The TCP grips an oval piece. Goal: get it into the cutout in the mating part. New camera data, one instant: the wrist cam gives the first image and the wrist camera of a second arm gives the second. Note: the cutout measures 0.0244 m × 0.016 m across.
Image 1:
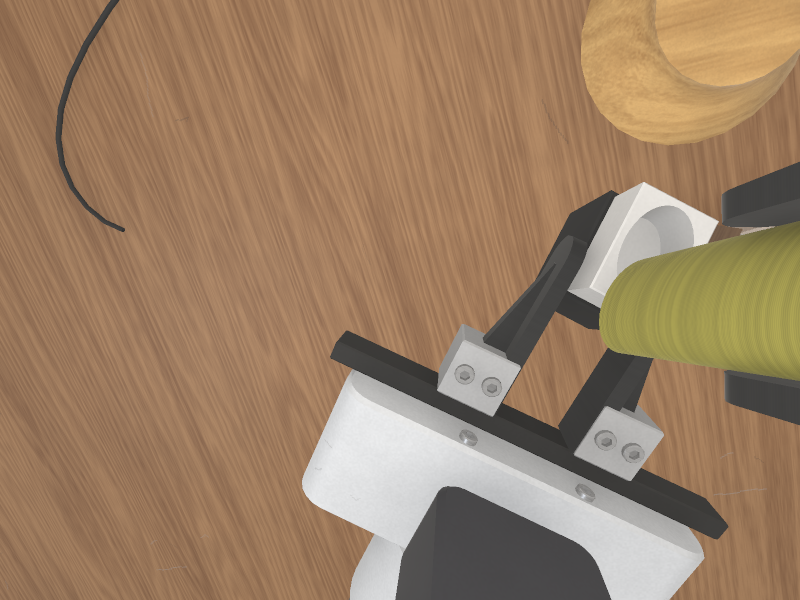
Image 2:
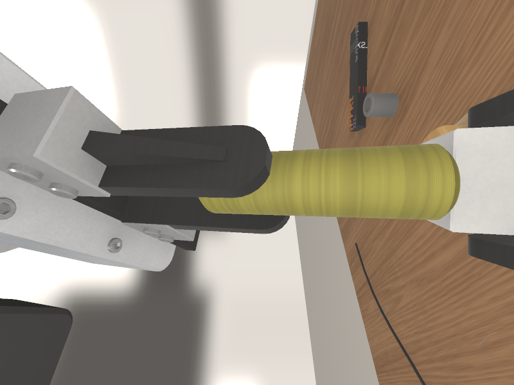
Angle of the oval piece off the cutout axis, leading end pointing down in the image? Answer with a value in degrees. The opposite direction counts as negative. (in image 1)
1

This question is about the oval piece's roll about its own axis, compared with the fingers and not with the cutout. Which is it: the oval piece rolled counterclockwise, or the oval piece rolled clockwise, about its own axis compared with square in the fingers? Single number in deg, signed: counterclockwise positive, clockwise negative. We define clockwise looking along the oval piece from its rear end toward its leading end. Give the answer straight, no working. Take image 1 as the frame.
-30

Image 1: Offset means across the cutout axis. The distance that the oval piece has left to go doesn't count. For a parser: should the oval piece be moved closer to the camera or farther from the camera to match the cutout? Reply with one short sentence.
It should be moved farther from the camera.

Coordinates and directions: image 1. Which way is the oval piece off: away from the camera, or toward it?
toward

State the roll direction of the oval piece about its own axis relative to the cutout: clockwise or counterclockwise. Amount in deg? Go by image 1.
3° clockwise

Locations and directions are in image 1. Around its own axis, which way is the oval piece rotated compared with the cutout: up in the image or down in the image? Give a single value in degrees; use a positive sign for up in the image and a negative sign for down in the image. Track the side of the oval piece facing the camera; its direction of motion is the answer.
3

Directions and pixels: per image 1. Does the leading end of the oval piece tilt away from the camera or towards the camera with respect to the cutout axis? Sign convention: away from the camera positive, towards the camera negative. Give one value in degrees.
0

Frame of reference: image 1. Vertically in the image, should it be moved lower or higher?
Higher

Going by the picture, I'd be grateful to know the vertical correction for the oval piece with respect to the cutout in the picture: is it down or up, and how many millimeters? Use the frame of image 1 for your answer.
Up, 11.1 mm
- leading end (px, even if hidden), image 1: (634, 305)
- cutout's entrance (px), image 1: (655, 254)
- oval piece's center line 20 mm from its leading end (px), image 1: (700, 302)
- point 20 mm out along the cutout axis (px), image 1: (725, 238)
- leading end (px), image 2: (437, 181)
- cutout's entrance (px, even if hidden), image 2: (428, 180)
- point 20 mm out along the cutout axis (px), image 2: (341, 180)
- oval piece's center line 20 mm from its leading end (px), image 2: (331, 182)
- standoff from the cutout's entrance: 2.4 mm
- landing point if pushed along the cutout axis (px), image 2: (451, 181)
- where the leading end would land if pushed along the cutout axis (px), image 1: (628, 305)

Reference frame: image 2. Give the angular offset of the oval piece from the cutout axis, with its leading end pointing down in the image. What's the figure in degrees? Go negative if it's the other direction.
-1
